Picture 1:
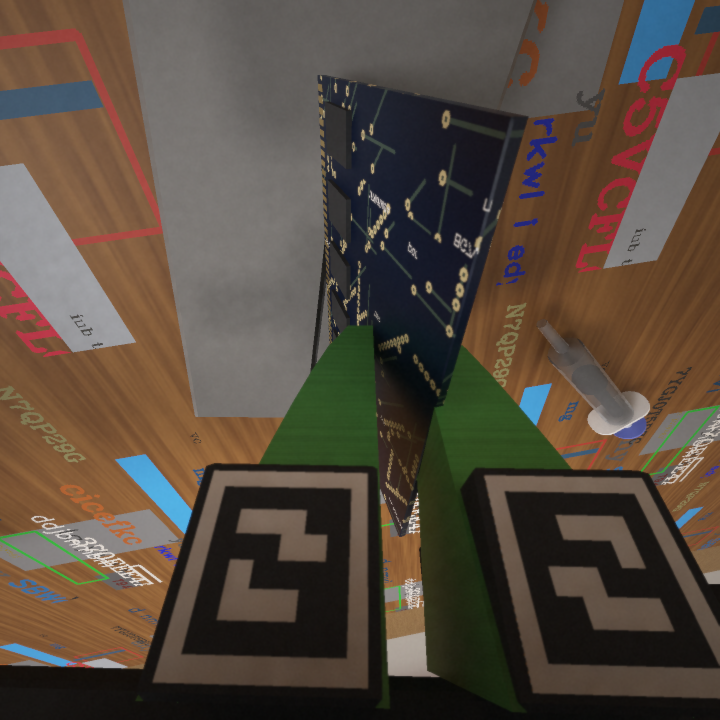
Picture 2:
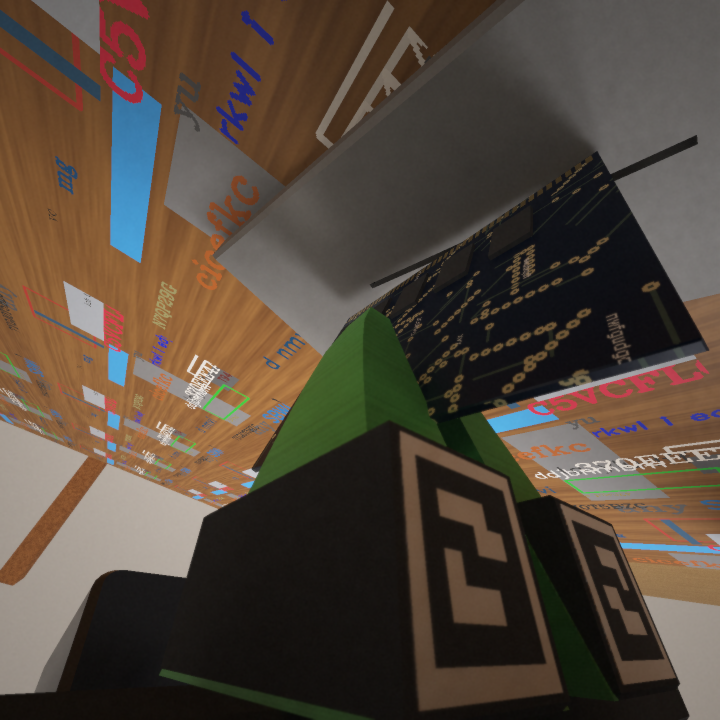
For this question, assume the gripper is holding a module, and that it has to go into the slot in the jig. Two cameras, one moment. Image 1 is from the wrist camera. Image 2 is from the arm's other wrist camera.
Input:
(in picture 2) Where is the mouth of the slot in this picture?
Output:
[487, 234]
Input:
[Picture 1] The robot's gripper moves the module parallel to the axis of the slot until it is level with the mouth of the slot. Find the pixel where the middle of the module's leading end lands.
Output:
[327, 253]
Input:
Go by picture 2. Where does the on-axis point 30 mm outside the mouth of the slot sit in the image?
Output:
[480, 310]
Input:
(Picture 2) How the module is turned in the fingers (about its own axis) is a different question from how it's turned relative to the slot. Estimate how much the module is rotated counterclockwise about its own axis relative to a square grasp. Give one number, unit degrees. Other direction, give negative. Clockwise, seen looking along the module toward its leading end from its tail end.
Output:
-1
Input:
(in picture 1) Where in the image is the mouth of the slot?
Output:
[321, 295]
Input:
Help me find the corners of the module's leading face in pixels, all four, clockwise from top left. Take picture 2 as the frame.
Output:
[352, 315], [587, 157], [590, 163], [355, 319]
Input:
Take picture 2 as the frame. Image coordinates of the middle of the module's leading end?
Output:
[439, 259]
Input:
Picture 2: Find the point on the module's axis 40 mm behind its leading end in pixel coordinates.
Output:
[404, 344]
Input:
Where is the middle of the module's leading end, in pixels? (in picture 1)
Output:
[328, 257]
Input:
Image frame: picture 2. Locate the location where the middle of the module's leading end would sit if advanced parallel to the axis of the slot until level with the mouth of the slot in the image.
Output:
[441, 254]
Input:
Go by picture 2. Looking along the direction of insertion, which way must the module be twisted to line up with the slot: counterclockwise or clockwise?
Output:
clockwise
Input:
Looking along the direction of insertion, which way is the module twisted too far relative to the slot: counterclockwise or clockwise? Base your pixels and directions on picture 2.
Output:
counterclockwise
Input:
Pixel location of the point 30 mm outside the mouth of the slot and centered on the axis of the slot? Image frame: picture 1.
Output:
[329, 350]
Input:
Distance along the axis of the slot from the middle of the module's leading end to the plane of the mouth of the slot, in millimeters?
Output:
2.8 mm
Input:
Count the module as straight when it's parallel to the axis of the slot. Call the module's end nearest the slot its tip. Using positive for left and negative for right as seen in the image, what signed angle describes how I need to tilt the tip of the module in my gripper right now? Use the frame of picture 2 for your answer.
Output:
4°
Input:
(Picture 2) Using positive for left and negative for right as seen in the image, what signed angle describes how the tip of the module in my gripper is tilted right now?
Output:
-4°
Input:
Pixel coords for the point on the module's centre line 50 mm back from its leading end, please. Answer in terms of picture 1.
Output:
[394, 371]
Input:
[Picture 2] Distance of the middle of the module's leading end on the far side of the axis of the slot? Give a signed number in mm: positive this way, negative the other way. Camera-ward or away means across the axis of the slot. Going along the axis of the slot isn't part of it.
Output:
7.4
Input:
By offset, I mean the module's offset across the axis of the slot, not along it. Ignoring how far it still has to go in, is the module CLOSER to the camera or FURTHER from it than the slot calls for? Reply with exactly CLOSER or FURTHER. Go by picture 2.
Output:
FURTHER
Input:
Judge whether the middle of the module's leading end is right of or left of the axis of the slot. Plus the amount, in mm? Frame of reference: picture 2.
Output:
Left, 11.7 mm
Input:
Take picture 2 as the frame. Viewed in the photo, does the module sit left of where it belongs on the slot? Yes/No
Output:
Yes
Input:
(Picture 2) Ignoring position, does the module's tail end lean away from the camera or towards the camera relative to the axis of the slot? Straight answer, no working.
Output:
Towards
